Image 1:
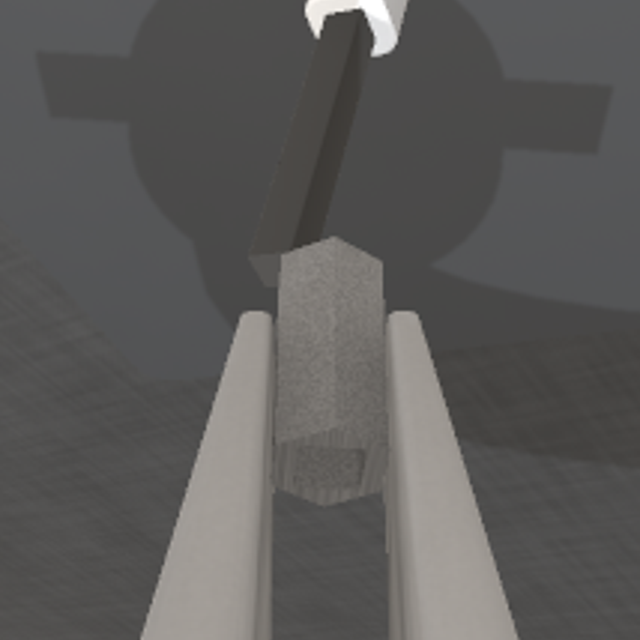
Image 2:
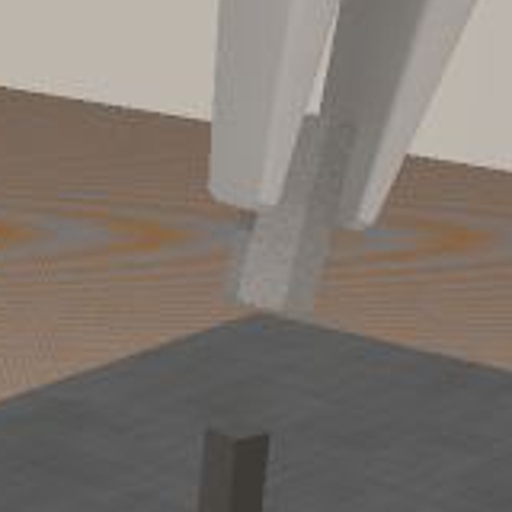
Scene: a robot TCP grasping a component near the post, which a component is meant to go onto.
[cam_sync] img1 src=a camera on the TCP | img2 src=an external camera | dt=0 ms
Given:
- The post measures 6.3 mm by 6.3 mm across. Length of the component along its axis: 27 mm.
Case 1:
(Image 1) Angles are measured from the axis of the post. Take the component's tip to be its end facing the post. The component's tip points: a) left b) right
a

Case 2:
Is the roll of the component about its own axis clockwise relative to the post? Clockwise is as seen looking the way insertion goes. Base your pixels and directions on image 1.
yes

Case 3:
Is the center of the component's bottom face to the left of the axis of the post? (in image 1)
no

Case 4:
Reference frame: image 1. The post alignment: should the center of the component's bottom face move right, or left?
left

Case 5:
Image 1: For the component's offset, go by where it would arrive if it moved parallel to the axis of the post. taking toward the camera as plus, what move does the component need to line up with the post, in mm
-17.2 mm

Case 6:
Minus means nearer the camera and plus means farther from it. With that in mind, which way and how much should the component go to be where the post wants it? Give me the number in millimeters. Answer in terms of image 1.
+17.2 mm

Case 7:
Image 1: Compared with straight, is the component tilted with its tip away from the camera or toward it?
It's tilted with its tip away from the camera.

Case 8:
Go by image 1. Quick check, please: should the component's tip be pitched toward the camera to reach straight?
Yes
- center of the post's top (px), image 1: [278, 270]
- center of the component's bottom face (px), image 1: [329, 276]
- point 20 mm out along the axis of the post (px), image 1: [241, 396]
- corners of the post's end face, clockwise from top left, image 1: [247, 256], [291, 251], [309, 284], [266, 287]
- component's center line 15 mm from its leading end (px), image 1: [329, 377]
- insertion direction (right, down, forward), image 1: [0.20, -0.80, 0.57]
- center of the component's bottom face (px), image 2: [265, 305]
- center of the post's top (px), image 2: [237, 428]
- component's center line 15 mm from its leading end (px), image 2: [291, 200]
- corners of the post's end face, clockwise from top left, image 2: [204, 425], [238, 418], [272, 431], [236, 439]
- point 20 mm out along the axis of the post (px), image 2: [252, 285]
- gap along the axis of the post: 12.3 mm
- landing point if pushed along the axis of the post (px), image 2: [256, 389]
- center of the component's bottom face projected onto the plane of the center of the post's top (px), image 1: [350, 197]
